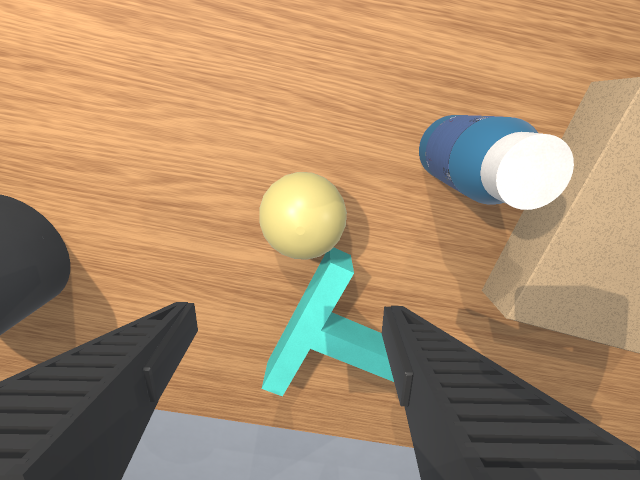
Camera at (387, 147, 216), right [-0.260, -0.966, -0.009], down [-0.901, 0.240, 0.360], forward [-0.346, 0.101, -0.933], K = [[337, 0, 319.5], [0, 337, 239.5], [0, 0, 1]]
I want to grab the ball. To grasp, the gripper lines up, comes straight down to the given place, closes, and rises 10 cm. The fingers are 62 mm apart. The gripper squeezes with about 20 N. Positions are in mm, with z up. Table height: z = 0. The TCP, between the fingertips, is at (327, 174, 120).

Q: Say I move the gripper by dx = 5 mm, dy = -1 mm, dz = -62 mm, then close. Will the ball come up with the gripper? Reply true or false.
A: false

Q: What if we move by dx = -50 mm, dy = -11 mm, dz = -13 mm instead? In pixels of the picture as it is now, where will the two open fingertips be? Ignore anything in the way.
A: (277, 390) and (426, 393)

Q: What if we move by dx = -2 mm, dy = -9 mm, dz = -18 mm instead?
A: (238, 289) and (400, 291)
